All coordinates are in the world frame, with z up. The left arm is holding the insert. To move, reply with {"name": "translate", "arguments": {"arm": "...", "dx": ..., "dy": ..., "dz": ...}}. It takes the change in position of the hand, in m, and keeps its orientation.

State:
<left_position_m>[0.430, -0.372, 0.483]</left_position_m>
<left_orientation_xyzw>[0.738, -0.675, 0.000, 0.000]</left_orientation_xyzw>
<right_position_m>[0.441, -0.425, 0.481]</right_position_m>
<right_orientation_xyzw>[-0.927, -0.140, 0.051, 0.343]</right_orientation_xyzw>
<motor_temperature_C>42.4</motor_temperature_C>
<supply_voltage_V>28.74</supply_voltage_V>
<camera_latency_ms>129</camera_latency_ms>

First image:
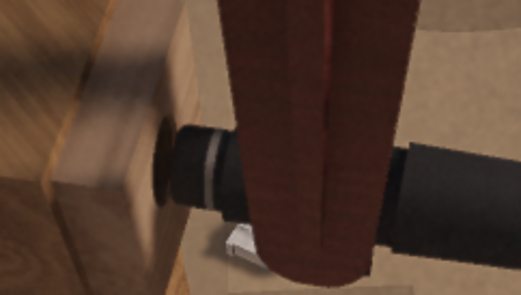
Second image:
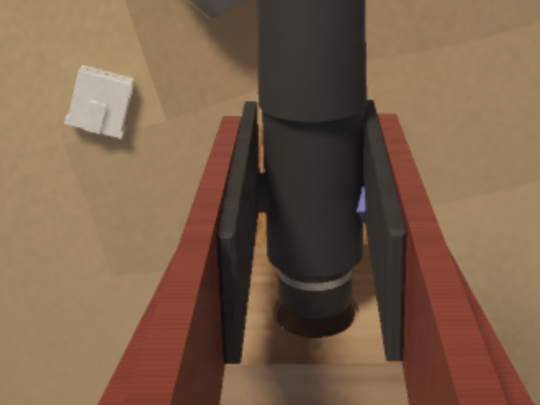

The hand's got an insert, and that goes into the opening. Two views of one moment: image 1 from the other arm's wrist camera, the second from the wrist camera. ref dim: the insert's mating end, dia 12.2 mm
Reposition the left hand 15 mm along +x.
{"name": "translate", "arguments": {"arm": "left", "dx": 0.015, "dy": 0.000, "dz": 0.000}}
